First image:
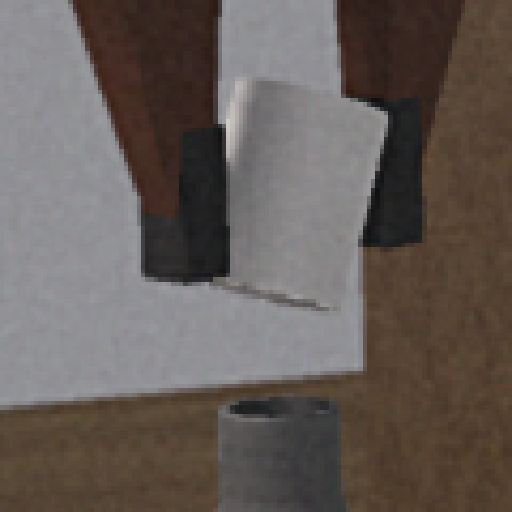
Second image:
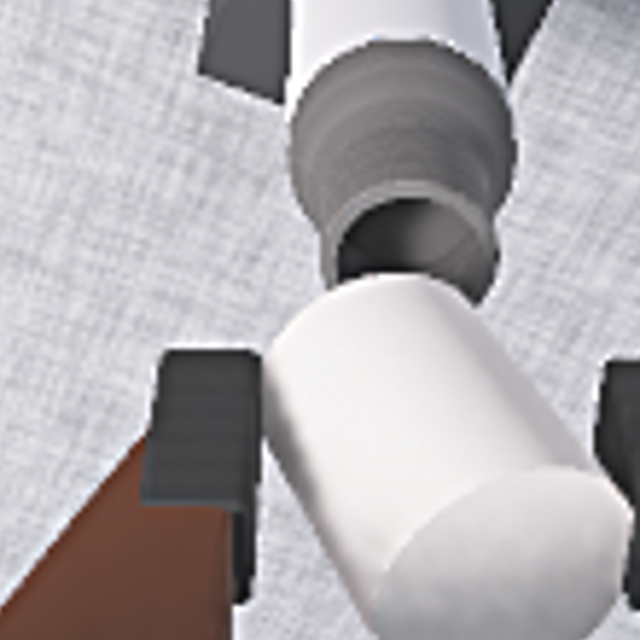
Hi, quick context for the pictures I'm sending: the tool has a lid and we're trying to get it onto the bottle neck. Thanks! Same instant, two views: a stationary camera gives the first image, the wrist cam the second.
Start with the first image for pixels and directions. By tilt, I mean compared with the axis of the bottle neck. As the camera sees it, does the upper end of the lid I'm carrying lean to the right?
Yes
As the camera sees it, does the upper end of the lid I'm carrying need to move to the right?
No
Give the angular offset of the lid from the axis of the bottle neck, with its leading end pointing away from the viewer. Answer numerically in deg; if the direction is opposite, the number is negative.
-14
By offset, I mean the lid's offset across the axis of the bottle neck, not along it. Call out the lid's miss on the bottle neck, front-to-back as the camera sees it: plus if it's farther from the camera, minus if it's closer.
-3.8 mm
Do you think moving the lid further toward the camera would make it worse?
Yes
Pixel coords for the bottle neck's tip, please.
(278, 407)
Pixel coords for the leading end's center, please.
(265, 296)
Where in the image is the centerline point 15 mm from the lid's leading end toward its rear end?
(292, 181)
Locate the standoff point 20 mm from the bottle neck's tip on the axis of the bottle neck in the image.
(274, 253)
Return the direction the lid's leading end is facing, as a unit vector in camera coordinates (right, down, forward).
[-0.23, 0.97, -0.08]
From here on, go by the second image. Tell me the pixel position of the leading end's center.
(371, 378)
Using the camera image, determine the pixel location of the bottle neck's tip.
(409, 262)
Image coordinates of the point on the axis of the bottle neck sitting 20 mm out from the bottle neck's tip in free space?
(418, 394)
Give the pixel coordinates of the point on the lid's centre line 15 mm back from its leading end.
(444, 489)
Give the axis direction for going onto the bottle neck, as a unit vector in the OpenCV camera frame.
[-0.01, -0.58, 0.81]
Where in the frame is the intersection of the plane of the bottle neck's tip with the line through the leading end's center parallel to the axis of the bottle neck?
(368, 281)
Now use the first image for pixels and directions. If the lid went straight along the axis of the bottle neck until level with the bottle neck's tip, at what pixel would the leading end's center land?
(269, 413)
